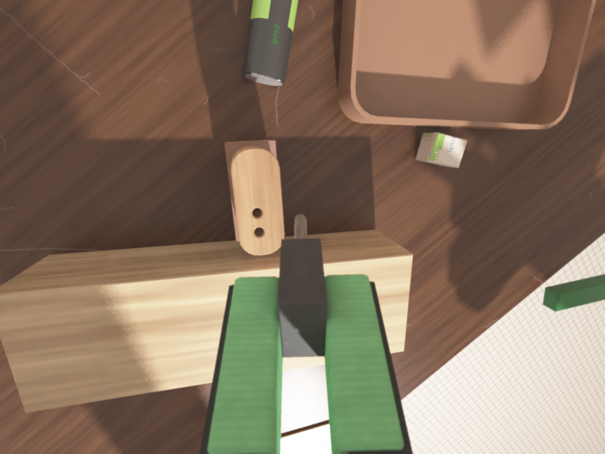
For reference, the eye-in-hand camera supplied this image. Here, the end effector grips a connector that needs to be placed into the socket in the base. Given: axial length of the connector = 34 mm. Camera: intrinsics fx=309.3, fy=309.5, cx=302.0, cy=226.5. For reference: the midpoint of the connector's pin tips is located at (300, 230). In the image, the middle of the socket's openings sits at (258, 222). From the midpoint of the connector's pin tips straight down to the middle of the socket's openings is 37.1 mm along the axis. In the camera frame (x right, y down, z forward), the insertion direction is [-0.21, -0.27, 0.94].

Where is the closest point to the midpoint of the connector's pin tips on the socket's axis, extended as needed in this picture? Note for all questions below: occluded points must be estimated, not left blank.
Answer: (267, 256)
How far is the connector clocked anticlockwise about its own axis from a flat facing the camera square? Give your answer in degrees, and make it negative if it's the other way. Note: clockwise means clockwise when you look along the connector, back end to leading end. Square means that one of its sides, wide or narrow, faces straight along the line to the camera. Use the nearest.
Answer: 0
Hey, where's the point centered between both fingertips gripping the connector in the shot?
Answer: (302, 294)
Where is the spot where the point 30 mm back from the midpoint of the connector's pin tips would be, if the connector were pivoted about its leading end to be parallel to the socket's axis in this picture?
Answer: (331, 274)
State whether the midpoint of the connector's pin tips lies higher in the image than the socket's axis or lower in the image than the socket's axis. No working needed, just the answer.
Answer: higher
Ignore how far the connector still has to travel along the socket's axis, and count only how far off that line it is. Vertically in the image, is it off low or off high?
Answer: High
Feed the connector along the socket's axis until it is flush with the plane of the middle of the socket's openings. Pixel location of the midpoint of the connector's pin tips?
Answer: (281, 204)
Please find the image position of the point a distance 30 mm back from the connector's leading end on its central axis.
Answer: (302, 314)
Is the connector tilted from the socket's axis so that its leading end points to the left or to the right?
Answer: right
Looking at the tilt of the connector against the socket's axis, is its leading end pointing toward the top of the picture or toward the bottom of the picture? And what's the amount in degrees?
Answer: up, 18°
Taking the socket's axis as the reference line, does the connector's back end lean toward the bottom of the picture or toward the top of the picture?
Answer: down
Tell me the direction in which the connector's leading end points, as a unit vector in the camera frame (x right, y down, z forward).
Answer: [-0.02, -0.57, 0.82]
